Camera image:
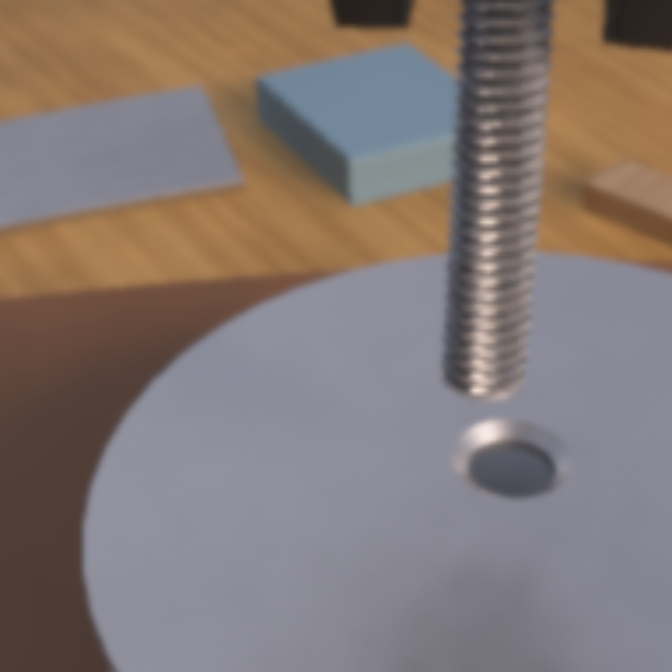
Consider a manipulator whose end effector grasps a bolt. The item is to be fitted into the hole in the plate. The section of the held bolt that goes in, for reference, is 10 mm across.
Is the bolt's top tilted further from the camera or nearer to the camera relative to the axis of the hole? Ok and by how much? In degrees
7° further

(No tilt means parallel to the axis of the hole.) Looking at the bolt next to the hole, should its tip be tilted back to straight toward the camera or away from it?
Its tip should be tilted back away from the camera.

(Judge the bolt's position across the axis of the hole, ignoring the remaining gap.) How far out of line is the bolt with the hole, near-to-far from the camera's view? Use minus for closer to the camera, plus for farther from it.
-7.4 mm

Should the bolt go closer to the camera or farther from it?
Farther

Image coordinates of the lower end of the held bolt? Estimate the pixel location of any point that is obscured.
(482, 381)

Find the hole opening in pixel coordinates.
(512, 457)

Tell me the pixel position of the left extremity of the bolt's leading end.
(441, 378)

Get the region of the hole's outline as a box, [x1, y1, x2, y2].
[467, 429, 557, 487]

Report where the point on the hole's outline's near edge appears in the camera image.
(511, 487)

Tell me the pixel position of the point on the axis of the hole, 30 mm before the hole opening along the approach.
(525, 261)

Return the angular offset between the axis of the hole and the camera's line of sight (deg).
50

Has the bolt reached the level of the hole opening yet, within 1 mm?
no

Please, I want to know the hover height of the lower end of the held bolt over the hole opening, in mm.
17.7

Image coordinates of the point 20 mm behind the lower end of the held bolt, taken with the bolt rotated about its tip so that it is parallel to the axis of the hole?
(488, 236)

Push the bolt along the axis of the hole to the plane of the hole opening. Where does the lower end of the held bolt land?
(477, 494)

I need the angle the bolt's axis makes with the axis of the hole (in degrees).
7
